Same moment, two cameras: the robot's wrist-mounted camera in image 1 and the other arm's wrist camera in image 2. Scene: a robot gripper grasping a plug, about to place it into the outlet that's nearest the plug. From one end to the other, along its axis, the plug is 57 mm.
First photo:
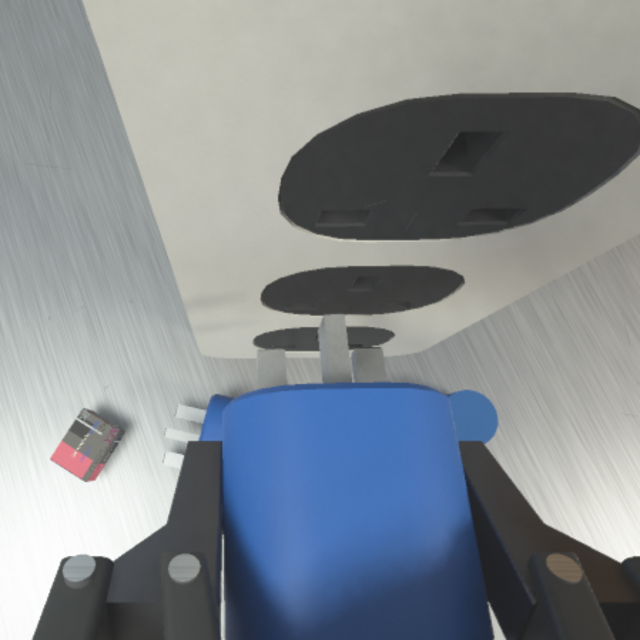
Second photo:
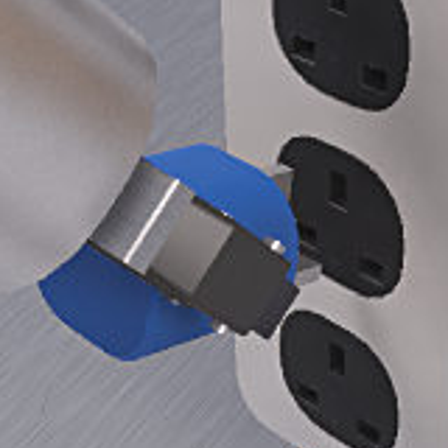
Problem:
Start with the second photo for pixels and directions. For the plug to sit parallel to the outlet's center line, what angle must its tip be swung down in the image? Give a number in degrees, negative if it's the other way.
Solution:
-7
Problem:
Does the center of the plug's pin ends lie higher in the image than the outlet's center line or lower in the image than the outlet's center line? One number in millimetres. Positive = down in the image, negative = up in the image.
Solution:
-6.8
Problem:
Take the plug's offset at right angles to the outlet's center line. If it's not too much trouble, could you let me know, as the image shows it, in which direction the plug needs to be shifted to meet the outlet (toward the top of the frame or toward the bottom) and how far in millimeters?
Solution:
Toward the bottom of the frame, 6.8 mm
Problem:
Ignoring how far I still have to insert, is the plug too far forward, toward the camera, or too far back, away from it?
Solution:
It's too far back.
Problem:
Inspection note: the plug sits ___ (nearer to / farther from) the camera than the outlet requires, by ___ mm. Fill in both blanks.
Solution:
Farther from, 4.9 mm
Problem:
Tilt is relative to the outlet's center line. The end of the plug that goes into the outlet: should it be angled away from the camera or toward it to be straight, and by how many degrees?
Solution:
Toward the camera, 6°
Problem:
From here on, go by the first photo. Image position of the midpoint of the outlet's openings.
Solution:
[357, 294]
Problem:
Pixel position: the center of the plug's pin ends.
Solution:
[324, 334]
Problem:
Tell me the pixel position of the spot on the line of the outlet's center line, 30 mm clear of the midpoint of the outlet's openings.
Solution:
[367, 433]
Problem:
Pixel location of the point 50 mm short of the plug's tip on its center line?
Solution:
[349, 598]
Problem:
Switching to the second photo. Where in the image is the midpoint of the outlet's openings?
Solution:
[336, 217]
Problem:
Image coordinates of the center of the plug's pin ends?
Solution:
[283, 211]
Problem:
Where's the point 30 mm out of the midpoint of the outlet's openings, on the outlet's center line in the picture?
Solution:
[240, 266]
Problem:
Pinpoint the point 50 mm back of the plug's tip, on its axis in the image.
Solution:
[112, 262]
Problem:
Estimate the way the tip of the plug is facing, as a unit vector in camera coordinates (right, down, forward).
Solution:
[0.69, -0.21, 0.69]
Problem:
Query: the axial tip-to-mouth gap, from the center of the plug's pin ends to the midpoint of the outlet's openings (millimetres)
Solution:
9.4 mm
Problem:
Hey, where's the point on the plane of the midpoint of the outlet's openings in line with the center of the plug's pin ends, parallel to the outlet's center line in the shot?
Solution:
[312, 197]
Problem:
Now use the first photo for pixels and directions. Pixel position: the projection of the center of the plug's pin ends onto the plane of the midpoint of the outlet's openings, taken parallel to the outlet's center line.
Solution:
[322, 292]
